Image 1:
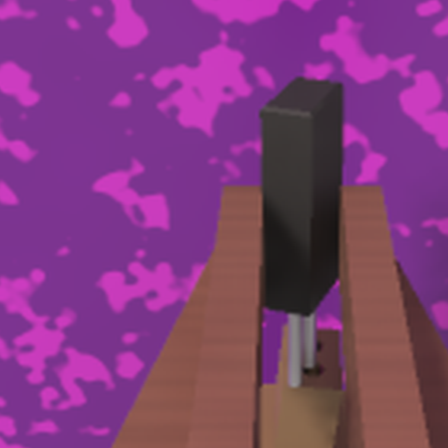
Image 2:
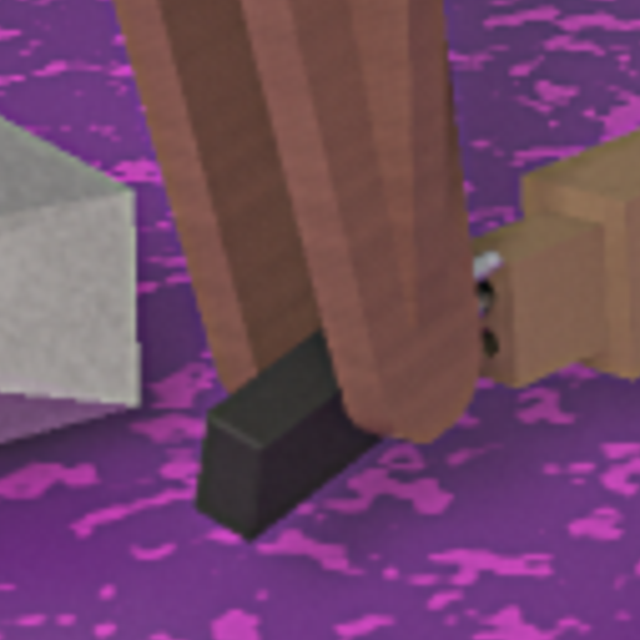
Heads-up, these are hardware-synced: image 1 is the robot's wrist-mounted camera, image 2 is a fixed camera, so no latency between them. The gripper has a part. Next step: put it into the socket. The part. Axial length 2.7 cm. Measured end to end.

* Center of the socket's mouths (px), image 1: (312, 356)
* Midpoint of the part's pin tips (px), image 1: (301, 373)
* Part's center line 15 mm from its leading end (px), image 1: (302, 223)
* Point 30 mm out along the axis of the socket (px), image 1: (353, 71)
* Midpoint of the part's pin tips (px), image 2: (489, 280)
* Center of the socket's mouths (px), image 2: (484, 318)
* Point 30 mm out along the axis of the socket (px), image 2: (141, 468)
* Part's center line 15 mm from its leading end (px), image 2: (347, 387)
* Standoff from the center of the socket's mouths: 0.5 mm
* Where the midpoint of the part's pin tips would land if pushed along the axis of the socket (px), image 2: (493, 277)
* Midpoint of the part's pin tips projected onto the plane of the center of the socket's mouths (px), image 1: (301, 377)
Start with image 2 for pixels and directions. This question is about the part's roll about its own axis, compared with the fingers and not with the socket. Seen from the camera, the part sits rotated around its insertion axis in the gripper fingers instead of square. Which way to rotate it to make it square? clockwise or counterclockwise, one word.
counterclockwise
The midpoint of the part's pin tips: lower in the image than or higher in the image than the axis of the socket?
Higher
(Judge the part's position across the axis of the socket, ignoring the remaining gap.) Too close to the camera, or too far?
Too close.
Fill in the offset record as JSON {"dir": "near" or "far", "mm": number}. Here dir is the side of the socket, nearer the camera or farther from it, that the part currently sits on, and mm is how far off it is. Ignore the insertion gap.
{"dir": "near", "mm": 2.4}
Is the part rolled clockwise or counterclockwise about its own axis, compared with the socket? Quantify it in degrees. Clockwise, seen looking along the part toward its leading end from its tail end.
21 deg clockwise
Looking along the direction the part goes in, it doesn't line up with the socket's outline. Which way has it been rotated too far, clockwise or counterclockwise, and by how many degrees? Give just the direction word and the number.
clockwise 21
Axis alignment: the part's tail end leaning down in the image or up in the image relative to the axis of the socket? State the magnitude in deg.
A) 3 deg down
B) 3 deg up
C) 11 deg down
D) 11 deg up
C
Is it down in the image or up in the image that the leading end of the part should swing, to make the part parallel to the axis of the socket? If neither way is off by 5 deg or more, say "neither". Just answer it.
Down
